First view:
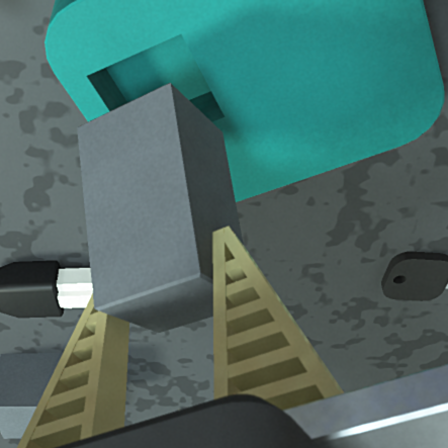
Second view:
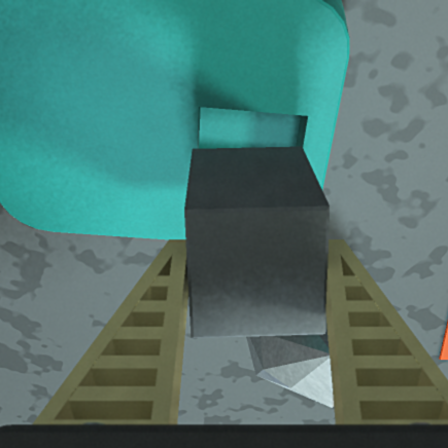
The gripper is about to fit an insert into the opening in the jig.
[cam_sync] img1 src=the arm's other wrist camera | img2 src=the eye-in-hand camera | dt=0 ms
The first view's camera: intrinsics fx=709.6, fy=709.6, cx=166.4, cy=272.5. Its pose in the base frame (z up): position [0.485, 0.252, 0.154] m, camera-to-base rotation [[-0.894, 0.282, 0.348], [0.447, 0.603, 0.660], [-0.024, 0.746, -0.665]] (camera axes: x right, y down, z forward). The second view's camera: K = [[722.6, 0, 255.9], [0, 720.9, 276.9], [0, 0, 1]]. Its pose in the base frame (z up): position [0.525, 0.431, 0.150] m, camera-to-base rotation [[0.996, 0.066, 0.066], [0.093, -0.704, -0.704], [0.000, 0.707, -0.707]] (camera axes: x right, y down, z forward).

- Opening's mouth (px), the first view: (157, 96)
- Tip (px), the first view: (151, 128)
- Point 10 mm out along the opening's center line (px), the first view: (155, 123)
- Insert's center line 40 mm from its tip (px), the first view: (176, 301)
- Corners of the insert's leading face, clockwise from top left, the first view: (80, 125), (169, 83), (219, 130), (137, 165)
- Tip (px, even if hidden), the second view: (248, 199)
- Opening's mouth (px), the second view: (249, 156)
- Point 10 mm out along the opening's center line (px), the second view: (248, 183)
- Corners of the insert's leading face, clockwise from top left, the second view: (194, 150), (299, 148), (297, 245), (199, 248)
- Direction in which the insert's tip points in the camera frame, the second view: [-0.05, -0.40, 0.91]
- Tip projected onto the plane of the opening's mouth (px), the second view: (248, 162)
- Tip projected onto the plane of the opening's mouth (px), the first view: (153, 91)
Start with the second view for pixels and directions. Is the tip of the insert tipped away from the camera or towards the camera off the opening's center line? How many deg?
Away, 21°
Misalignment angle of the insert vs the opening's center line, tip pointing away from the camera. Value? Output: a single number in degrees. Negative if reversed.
21
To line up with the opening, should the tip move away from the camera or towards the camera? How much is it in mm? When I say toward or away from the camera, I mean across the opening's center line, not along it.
Towards, 1.5 mm
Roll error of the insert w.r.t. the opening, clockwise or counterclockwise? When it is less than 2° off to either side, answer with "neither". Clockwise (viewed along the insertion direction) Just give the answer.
Counterclockwise
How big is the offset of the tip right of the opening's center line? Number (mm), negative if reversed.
-0.1
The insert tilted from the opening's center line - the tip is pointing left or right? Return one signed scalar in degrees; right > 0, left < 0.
-3
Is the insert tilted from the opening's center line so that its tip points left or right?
Left
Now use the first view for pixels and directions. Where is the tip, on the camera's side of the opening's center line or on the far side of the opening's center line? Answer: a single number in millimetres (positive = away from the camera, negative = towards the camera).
-1.3
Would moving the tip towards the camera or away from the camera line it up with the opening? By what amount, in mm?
Away, 1.3 mm
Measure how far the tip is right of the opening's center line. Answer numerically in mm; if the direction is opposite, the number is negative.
-0.8
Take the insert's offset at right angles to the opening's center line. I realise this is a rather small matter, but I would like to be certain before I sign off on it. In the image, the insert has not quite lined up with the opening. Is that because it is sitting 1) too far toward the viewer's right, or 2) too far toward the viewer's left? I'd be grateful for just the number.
2
